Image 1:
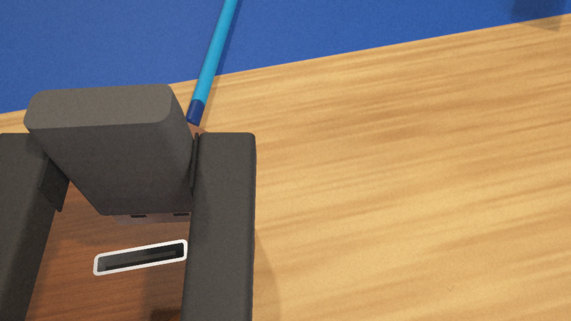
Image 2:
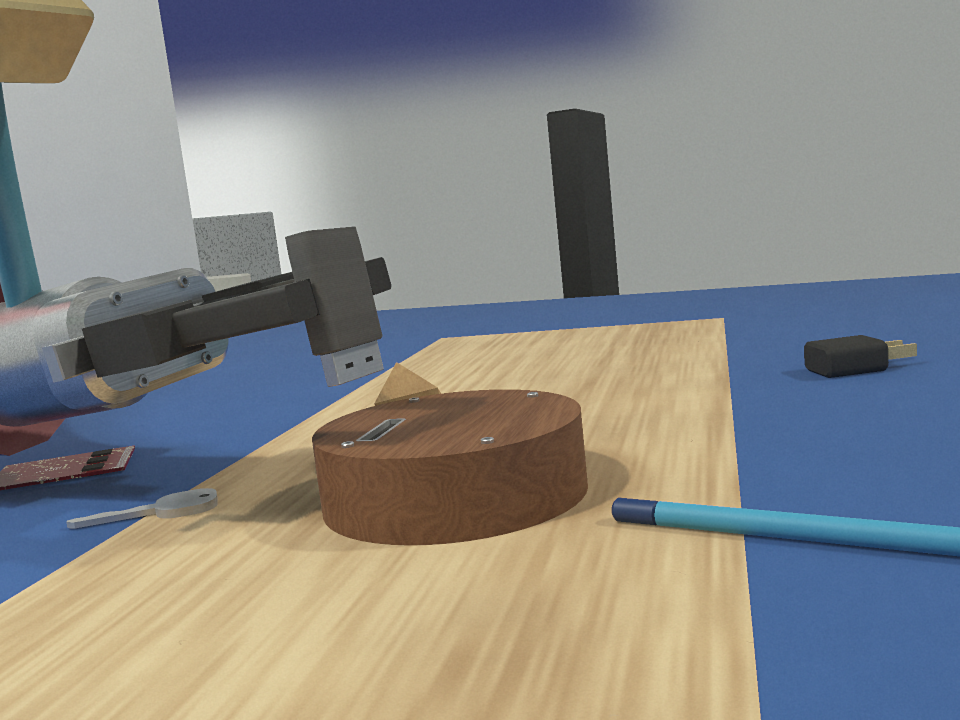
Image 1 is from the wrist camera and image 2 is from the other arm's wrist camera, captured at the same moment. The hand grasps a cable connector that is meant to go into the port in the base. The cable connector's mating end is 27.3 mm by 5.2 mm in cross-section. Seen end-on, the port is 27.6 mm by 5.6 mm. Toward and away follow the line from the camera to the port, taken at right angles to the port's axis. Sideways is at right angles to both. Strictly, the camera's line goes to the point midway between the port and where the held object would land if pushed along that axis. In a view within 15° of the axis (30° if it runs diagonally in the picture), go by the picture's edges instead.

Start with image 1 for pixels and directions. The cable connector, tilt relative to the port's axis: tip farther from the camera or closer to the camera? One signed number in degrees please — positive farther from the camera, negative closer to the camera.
6

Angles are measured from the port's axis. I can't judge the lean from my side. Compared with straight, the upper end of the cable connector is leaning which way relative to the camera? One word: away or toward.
toward

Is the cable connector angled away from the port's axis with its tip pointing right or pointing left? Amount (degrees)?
5° right

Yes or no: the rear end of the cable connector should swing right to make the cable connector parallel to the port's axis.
Yes

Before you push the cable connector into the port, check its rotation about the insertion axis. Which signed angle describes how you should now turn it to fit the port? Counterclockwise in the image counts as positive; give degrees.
+10°

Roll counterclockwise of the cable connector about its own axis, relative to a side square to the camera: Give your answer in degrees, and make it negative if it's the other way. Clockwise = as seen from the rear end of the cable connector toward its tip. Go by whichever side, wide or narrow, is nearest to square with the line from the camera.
-34
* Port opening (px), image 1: [141, 257]
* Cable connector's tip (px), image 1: [166, 214]
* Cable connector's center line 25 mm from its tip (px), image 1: [138, 170]
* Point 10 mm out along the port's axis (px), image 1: [132, 240]
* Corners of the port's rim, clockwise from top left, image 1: [98, 257], [183, 242], [184, 257], [96, 272]
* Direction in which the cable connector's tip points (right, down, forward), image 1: [0.07, 0.54, 0.84]
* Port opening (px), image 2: [381, 429]
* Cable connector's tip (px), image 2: [356, 378]
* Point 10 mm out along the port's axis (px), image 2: [378, 401]
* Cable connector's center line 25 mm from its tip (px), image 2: [339, 305]
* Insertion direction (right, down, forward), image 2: [0.11, 0.98, 0.17]
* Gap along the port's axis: 21 mm
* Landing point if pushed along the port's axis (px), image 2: [364, 439]
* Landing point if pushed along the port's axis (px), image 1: [181, 252]

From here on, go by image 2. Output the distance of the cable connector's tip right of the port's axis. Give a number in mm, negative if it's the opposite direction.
-6

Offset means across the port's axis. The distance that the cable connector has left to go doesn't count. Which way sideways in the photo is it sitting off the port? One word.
left
